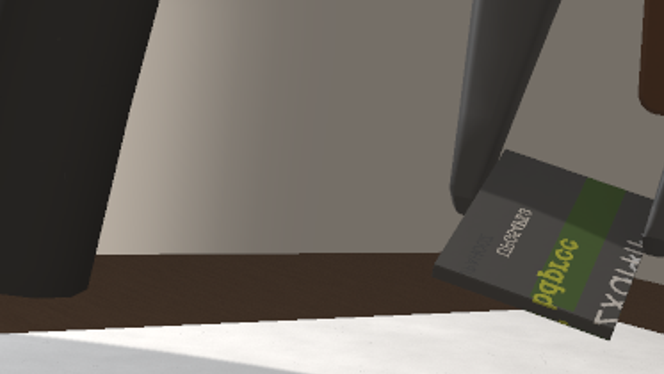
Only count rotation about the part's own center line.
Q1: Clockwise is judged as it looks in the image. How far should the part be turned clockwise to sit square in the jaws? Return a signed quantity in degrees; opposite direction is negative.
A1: -9
